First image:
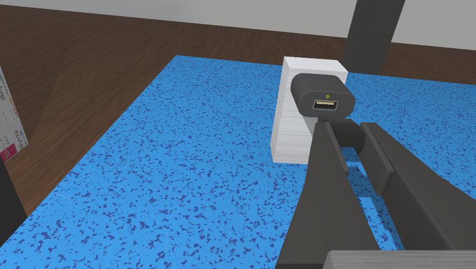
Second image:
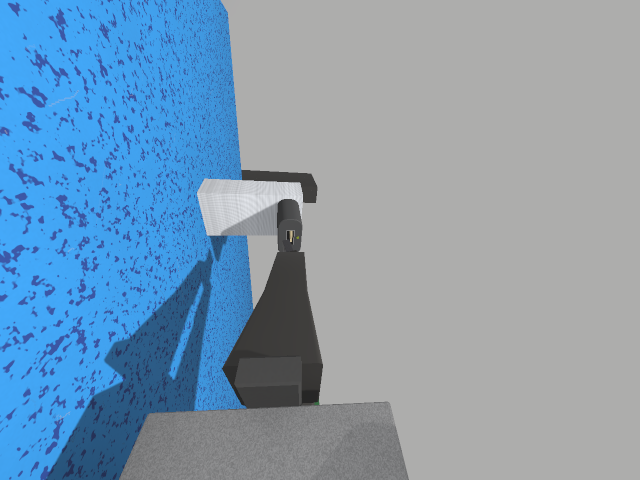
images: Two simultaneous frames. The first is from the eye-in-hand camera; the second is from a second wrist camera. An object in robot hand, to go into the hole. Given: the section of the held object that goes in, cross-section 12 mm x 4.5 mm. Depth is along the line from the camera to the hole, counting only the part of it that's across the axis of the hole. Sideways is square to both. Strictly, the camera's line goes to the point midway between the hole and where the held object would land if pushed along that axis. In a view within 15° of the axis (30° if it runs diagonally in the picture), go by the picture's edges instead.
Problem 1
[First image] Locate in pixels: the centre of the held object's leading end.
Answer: (328, 118)
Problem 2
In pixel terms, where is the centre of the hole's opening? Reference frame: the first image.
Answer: (325, 105)
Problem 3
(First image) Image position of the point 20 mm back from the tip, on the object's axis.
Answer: (341, 131)
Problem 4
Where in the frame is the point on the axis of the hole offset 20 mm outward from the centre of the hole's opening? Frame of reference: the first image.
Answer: (335, 122)
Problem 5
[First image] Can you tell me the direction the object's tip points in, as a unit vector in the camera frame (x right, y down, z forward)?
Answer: [-0.03, -0.36, 0.93]
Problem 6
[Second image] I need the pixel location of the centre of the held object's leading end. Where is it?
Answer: (286, 246)
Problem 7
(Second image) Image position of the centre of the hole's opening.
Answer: (290, 237)
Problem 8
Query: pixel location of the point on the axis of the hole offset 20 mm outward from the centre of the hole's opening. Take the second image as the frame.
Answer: (292, 257)
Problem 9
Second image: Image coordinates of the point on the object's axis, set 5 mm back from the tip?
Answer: (287, 251)
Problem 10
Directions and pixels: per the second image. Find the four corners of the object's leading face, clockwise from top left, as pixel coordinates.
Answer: (282, 240), (289, 238), (289, 252), (283, 253)
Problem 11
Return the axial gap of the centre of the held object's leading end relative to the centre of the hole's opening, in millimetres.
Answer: 10
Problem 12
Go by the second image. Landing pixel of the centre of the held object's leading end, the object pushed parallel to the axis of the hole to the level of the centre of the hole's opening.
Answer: (285, 237)
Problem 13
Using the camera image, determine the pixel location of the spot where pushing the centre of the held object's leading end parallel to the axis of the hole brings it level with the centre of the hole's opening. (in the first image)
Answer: (323, 110)
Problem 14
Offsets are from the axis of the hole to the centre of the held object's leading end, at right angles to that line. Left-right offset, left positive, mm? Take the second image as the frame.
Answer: 3 mm
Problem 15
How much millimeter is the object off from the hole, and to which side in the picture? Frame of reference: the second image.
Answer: 3 mm to the left
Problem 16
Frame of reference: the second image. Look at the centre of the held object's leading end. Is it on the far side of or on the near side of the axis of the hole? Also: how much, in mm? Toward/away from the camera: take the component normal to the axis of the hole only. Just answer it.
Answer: 0 mm
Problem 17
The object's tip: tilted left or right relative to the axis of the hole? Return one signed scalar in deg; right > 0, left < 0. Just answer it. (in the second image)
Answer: -10.9
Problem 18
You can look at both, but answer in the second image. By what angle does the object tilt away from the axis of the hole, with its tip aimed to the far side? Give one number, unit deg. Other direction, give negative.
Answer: -1.3
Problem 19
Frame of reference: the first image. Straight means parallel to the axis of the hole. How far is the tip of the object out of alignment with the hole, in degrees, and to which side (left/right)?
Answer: 6.9 degrees, left
